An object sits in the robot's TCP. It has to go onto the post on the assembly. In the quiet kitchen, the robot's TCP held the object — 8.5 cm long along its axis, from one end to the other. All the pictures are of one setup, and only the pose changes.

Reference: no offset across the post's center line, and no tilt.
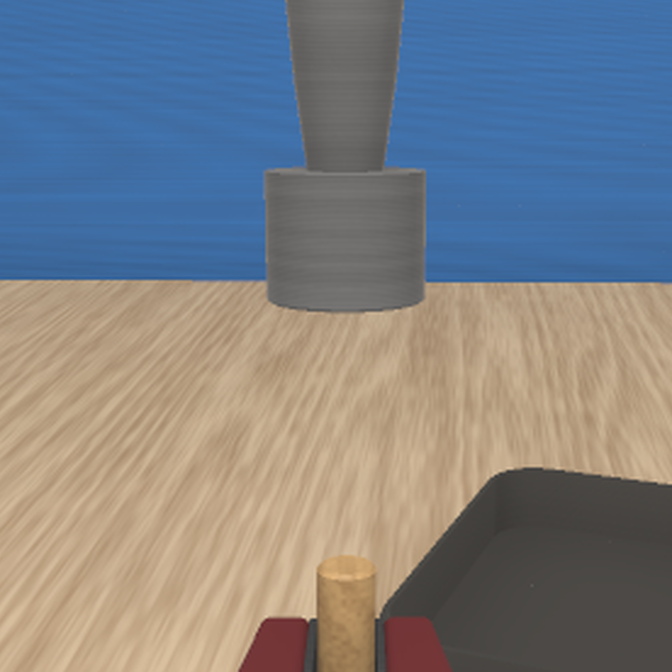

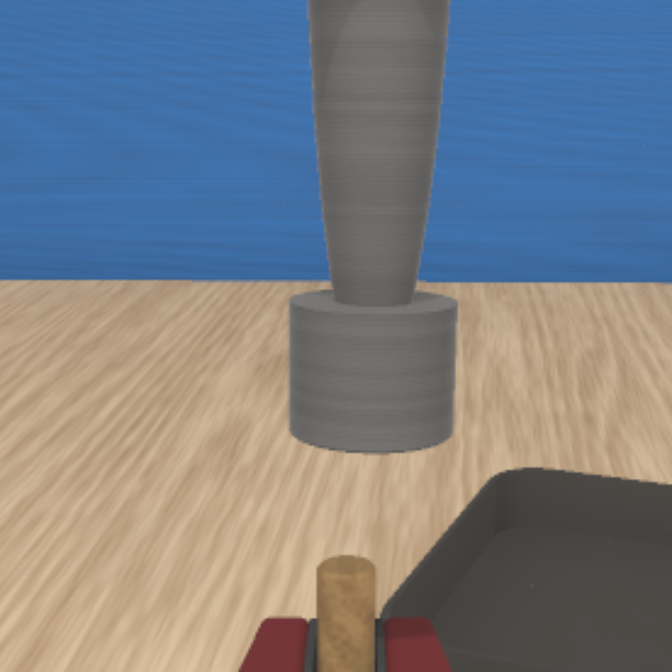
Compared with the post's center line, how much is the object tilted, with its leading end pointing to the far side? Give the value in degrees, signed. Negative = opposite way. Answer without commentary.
0
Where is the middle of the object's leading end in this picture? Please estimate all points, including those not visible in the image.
(371, 431)
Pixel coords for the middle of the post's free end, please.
(346, 564)
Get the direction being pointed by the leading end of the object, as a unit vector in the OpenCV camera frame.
[-0.02, 0.97, 0.24]
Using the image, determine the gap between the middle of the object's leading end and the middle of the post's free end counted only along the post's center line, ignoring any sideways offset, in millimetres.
16.1 mm

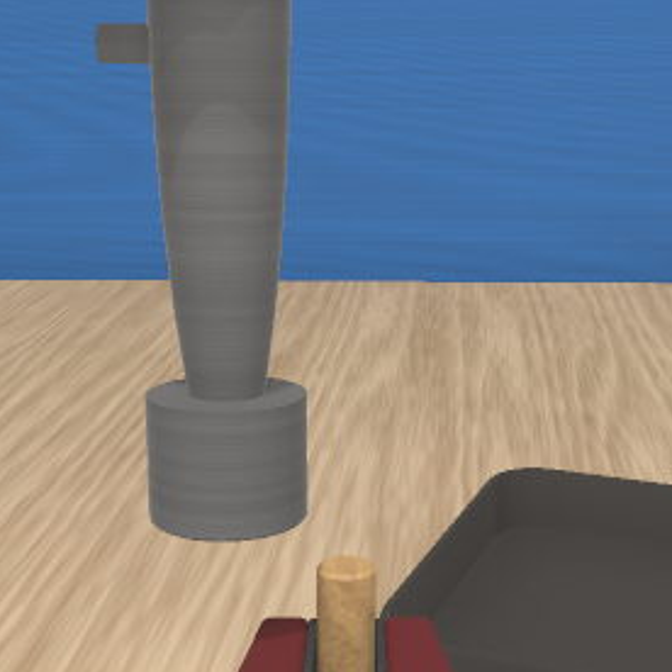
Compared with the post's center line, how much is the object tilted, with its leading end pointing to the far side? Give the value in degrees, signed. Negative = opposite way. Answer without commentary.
0
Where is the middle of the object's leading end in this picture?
(229, 515)
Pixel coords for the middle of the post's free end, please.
(346, 564)
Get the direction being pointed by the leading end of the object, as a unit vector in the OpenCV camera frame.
[-0.01, 0.97, 0.24]
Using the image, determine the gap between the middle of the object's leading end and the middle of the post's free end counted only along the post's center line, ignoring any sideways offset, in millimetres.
6.8 mm

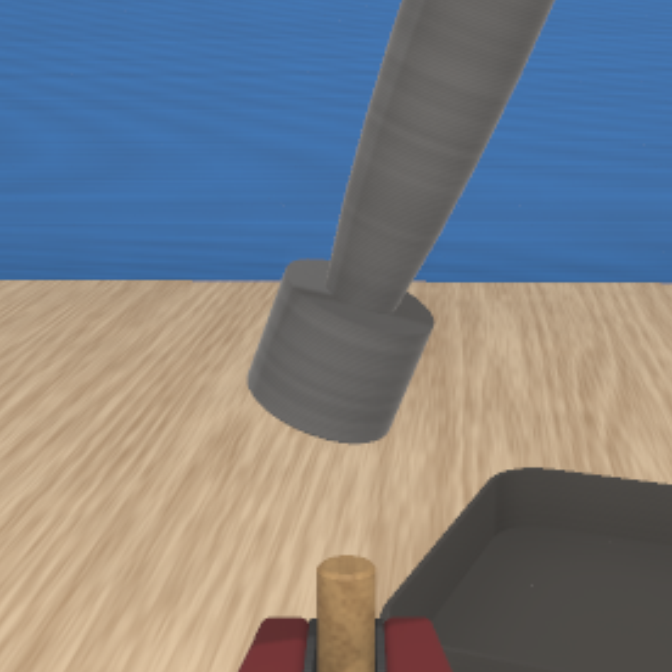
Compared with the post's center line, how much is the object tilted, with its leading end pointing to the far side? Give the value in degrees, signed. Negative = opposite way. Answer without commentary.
12
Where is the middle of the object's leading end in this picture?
(318, 403)
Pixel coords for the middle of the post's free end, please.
(346, 564)
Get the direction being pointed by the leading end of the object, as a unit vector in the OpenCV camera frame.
[-0.35, 0.84, 0.41]
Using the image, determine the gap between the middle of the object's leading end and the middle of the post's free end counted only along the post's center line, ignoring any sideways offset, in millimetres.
16.5 mm

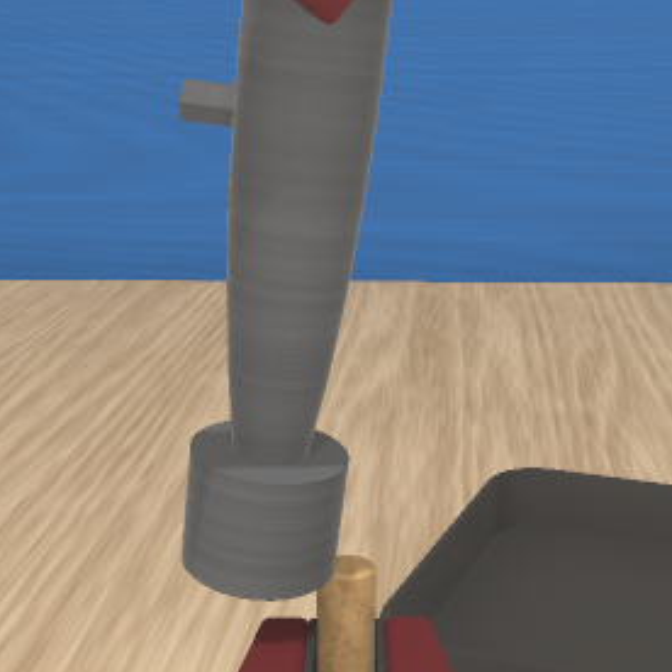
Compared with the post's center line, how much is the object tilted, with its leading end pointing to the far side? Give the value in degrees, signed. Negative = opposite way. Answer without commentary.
7
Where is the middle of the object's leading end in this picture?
(258, 562)
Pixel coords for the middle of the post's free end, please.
(346, 564)
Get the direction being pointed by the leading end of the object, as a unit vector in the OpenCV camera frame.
[-0.12, 0.93, 0.36]
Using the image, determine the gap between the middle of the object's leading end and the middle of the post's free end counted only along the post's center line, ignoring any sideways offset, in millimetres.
1.4 mm

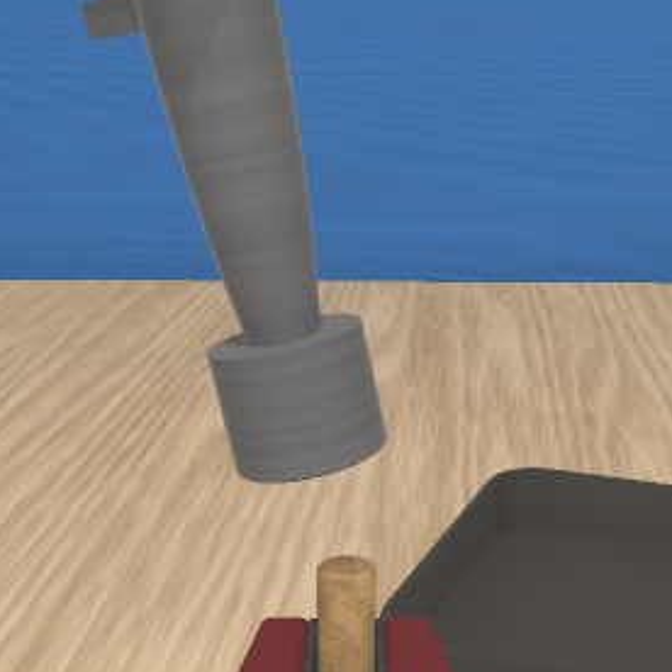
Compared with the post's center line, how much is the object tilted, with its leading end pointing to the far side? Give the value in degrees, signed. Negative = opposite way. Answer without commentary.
1
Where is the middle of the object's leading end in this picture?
(312, 454)
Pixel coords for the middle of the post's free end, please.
(346, 564)
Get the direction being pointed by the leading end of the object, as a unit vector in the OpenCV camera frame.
[0.21, 0.94, 0.27]
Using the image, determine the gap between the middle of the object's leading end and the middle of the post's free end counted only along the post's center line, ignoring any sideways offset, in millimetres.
12.0 mm
